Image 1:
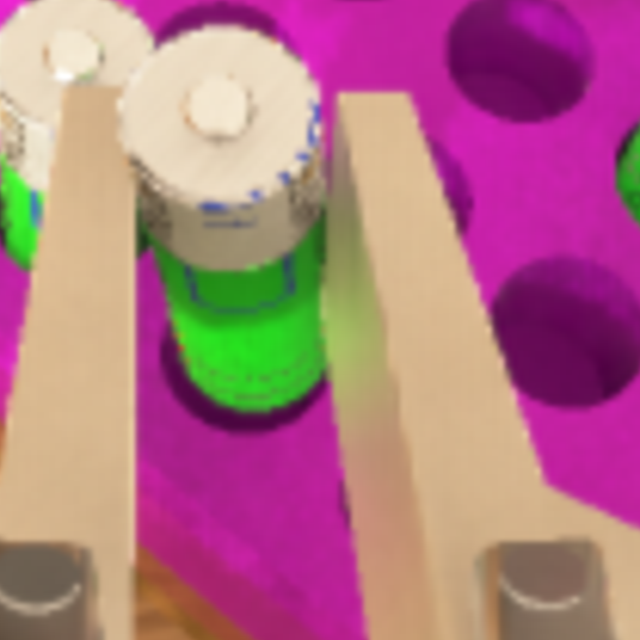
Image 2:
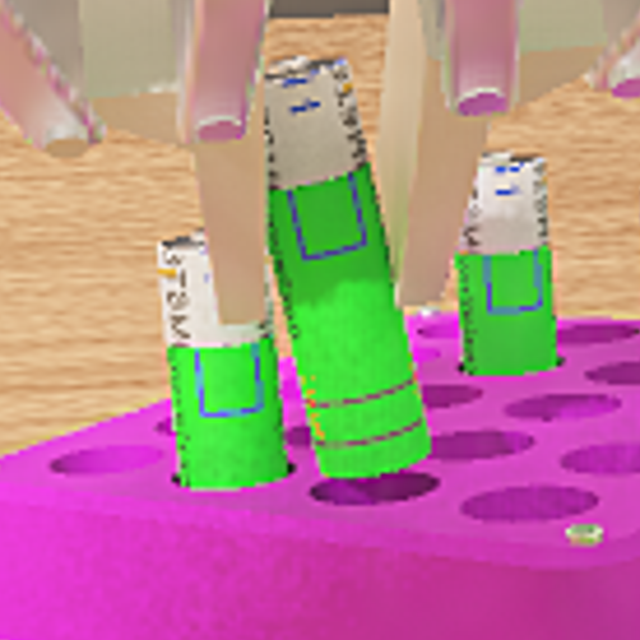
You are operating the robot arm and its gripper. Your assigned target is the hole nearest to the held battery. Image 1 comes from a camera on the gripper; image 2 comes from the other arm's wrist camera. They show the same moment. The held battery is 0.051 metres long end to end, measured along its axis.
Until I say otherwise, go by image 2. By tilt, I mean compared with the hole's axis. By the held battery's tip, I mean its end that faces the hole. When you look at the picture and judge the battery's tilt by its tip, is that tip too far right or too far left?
The tip is too far right.
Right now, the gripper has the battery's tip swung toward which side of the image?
Right
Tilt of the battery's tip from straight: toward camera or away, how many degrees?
Away, 2.3°
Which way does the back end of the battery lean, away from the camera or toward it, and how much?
Toward the camera, 2.3 degrees.
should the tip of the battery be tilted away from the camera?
no
